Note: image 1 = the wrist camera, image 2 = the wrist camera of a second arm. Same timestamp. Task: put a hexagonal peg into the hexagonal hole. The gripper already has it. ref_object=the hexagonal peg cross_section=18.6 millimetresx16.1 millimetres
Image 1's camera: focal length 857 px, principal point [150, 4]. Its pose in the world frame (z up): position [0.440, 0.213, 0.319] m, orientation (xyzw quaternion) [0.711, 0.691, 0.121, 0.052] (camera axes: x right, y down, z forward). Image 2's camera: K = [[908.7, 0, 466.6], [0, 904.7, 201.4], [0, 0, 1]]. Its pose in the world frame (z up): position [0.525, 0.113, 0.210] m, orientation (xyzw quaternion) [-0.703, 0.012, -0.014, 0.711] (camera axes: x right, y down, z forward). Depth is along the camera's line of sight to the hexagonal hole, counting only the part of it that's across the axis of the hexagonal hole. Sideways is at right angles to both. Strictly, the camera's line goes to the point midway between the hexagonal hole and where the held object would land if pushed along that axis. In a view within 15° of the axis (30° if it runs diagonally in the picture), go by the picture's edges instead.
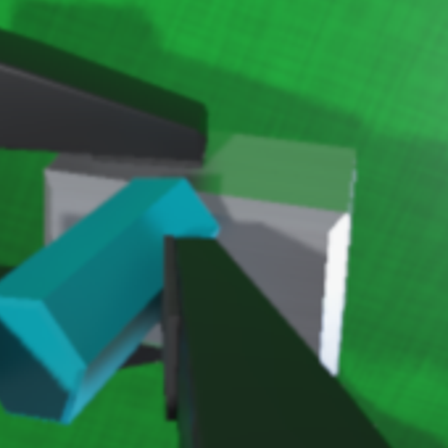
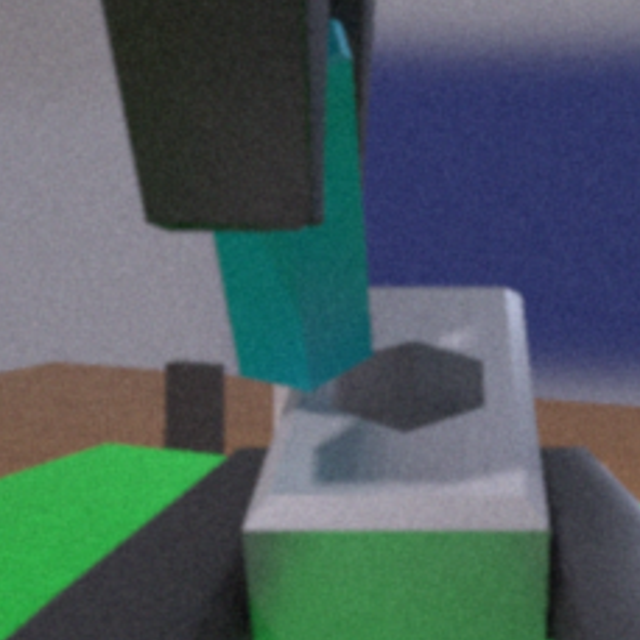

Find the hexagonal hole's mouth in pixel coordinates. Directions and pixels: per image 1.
[168, 278]

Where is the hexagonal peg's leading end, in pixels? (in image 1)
[170, 223]

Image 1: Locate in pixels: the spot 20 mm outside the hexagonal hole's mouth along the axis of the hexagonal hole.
[135, 347]

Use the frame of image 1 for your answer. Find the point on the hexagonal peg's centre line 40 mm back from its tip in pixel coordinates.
[24, 359]

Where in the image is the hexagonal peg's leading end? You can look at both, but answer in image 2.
[305, 344]

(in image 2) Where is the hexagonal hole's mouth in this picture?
[409, 382]

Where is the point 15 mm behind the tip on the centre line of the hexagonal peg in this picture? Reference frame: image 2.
[292, 247]

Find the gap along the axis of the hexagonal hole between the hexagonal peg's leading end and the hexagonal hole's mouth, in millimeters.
5 mm

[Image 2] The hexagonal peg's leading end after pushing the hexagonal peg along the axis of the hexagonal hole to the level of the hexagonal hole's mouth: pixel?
[307, 377]

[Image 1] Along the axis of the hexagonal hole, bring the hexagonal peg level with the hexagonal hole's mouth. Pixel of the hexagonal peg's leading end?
[177, 210]

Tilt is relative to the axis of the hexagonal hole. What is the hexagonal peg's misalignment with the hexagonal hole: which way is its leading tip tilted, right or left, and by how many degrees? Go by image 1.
Right, 11 degrees

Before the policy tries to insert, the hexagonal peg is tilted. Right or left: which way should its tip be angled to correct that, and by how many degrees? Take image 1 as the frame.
Left, 11 degrees

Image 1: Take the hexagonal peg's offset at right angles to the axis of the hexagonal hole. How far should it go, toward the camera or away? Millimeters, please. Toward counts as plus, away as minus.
-12 mm

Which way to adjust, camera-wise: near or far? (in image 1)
Far.

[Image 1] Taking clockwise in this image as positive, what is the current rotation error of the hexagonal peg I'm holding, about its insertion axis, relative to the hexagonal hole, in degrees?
-13°

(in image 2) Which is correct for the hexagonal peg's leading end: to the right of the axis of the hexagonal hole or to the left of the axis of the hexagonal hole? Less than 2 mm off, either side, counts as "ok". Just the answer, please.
Left

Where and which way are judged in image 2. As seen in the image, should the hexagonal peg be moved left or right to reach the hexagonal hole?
Right

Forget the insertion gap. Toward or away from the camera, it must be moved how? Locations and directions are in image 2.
Toward the camera
